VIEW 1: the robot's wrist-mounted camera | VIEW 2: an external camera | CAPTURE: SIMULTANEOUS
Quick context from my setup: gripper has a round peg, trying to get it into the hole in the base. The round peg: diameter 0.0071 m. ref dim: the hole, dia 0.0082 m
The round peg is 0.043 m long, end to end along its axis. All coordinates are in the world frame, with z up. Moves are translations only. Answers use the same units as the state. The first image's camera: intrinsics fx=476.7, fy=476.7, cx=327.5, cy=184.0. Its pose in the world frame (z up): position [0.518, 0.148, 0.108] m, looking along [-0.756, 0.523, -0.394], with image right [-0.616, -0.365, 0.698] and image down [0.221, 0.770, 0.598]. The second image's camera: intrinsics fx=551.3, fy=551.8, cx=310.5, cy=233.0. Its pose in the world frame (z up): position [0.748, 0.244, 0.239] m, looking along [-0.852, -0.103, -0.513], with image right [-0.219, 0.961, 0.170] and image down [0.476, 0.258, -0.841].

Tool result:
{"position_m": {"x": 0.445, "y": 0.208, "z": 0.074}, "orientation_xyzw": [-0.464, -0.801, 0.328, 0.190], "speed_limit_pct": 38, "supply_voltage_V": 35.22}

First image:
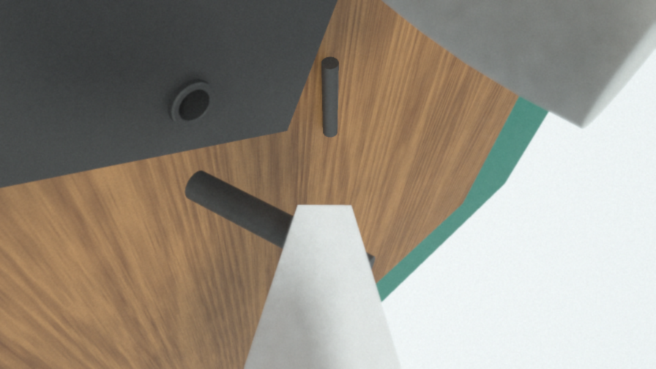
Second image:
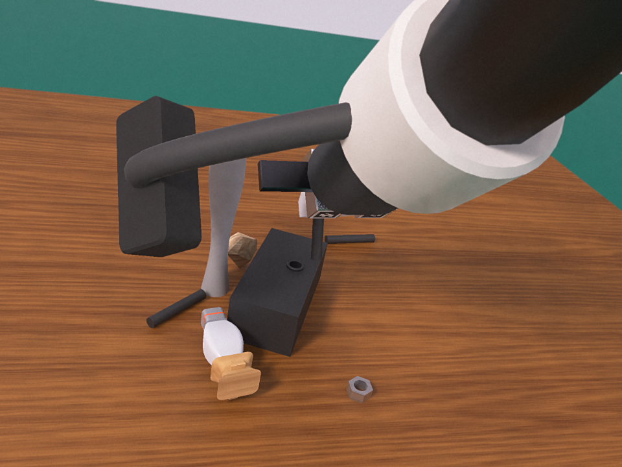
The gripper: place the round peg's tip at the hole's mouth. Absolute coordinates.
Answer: {"x": 0.441, "y": 0.195, "z": 0.062}
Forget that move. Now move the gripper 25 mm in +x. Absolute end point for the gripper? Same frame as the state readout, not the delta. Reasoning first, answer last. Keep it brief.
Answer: Now at {"x": 0.445, "y": 0.208, "z": 0.074}
Move by {"x": 0.025, "y": 0.000, "z": 0.000}
x: 0.445 + 0.025 = 0.470
y: 0.208 + 0.000 = 0.208
z: 0.074 + 0.000 = 0.074
Answer: {"x": 0.470, "y": 0.208, "z": 0.074}
